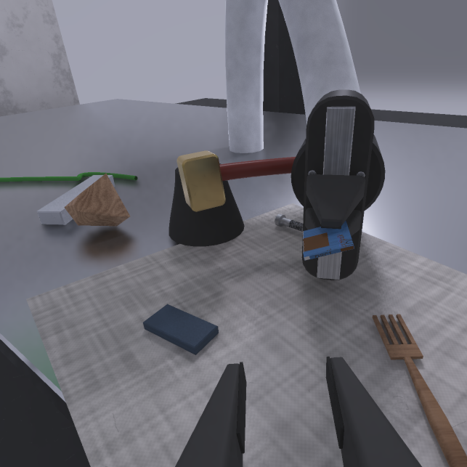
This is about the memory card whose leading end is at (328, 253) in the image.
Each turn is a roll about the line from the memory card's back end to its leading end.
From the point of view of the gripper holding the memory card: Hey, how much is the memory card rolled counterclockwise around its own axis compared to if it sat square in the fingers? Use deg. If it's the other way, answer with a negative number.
-17
